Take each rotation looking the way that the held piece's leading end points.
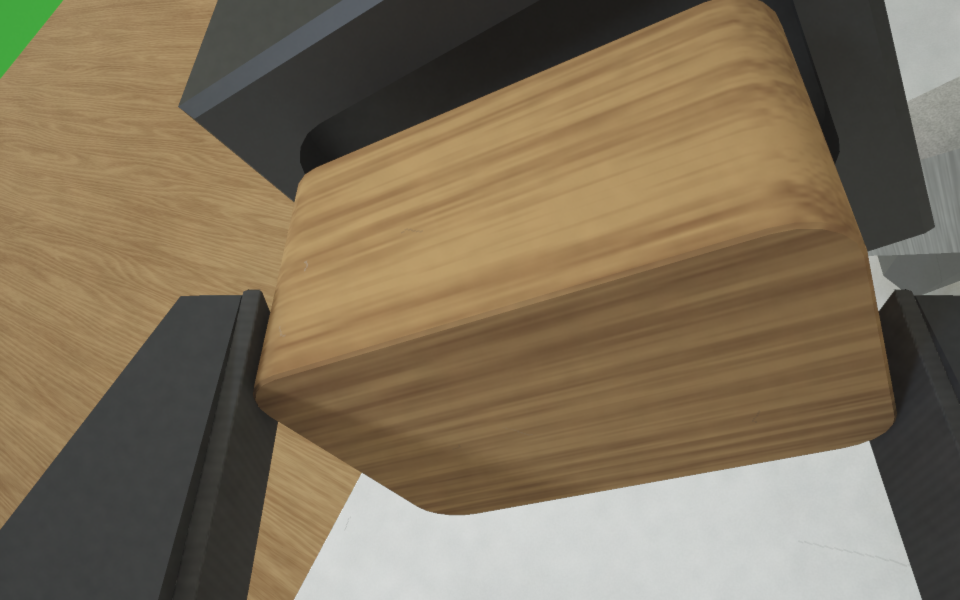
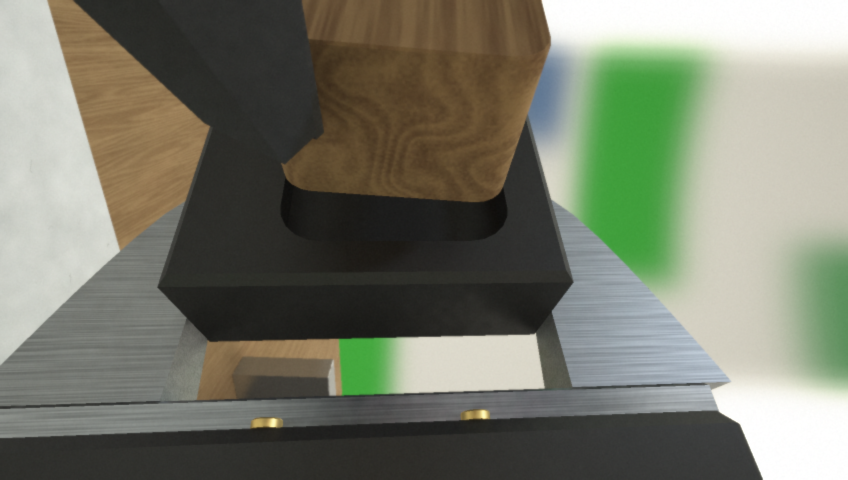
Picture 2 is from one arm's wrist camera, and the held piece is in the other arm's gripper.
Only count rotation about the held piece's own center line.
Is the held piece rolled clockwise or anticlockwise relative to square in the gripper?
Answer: Anticlockwise
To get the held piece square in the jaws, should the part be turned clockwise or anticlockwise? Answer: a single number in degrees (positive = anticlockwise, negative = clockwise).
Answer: -28
